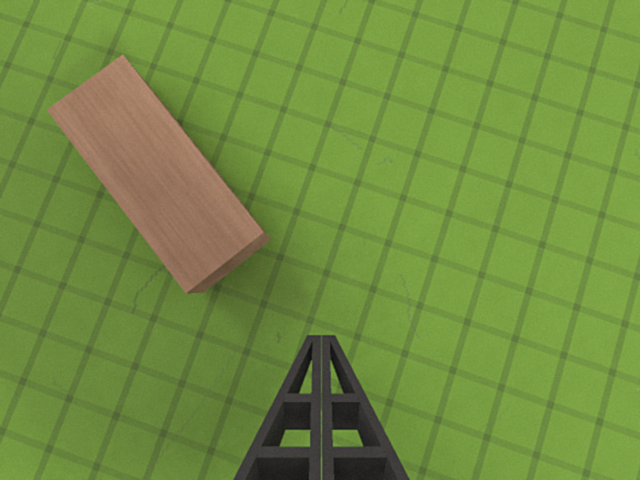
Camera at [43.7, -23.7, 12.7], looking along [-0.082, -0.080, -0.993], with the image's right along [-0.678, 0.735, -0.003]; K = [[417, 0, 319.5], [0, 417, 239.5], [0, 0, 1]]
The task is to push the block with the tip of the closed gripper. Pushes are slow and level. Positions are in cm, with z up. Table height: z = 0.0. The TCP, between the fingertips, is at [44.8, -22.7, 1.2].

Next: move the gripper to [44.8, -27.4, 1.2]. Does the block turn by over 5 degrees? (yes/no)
no

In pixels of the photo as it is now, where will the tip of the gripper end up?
[198, 228]
